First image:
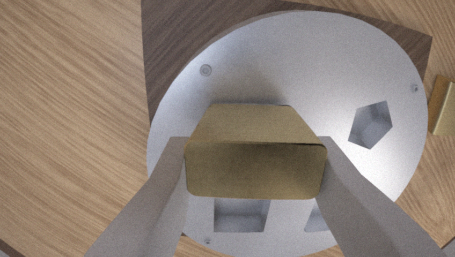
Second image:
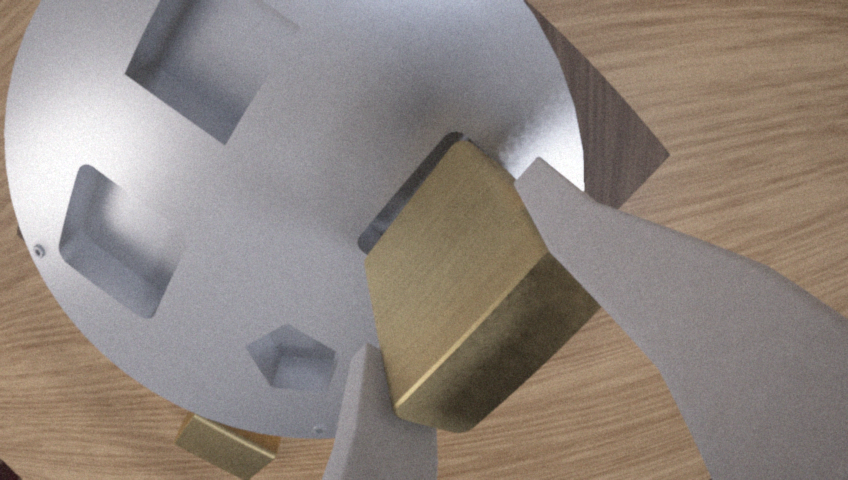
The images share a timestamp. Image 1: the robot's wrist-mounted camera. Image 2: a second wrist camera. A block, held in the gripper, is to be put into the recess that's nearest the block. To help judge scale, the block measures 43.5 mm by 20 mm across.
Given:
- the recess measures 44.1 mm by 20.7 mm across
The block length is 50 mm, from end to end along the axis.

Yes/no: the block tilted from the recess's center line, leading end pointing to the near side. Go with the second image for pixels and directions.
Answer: Yes
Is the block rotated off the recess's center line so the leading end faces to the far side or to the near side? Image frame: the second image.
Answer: Near side
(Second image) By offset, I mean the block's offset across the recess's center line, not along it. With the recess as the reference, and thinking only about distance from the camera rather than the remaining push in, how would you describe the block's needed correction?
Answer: Closer to the camera
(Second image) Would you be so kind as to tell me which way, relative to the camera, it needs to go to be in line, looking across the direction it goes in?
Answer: Toward the camera
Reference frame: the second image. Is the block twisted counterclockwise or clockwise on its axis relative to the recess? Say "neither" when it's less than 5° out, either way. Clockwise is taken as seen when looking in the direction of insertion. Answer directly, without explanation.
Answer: neither
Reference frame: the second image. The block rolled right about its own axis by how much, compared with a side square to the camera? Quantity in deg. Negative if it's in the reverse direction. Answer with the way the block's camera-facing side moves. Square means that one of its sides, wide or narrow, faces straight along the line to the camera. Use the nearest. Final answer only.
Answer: -28
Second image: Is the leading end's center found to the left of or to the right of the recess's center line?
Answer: Right
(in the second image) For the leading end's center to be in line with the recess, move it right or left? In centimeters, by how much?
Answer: 0.16 cm left
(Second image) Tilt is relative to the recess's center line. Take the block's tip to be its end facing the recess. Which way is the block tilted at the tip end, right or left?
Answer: Left
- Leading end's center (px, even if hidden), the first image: [251, 124]
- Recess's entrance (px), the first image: [251, 122]
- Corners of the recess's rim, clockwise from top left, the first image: [208, 102], [294, 105], [288, 139], [208, 138]
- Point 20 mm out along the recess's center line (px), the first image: [255, 142]
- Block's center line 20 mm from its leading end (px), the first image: [252, 138]
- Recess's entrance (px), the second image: [429, 210]
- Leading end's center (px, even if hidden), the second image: [436, 221]
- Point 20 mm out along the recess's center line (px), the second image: [432, 246]
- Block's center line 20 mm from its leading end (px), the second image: [457, 263]
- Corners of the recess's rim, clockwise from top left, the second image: [453, 125], [512, 174], [409, 282], [352, 244]
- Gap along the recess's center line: 0.56 cm
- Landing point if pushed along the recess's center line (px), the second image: [435, 212]
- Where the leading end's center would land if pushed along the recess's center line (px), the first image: [250, 119]
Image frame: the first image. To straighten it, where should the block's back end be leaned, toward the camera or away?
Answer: It should be leaned away from the camera.
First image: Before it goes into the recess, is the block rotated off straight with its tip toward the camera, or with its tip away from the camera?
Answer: It's rotated with its tip away from the camera.
